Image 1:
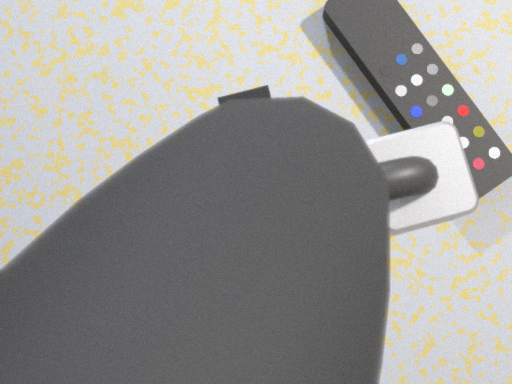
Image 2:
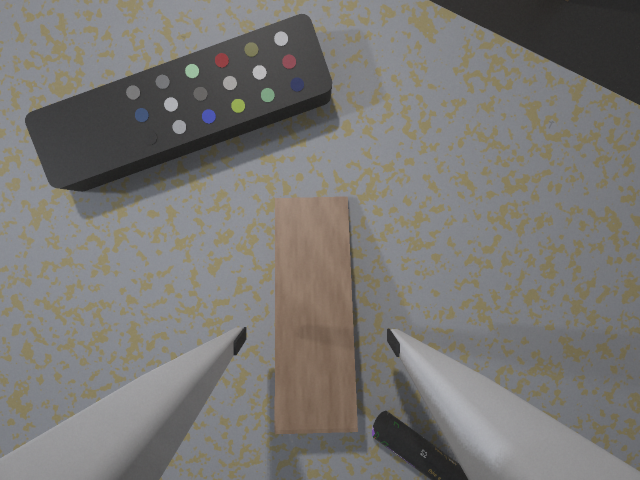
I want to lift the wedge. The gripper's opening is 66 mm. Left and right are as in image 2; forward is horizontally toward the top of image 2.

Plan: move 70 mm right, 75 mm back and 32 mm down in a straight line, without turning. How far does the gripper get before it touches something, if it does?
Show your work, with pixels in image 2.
Path of the gripper's tip: (316, 333) to (436, 441)
Height above the table: 34 mm to 2 mm
After 33 mm, a finger hits the wedge at (293, 376).
Answer: About 33 mm
